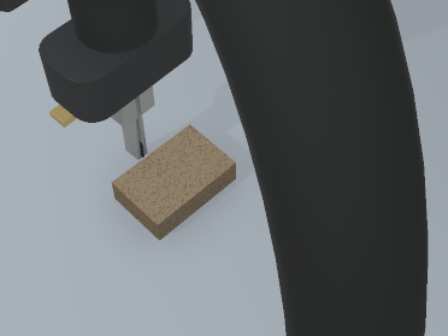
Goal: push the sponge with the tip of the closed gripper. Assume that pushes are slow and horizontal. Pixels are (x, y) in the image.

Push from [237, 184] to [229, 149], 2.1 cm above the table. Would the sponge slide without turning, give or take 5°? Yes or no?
No
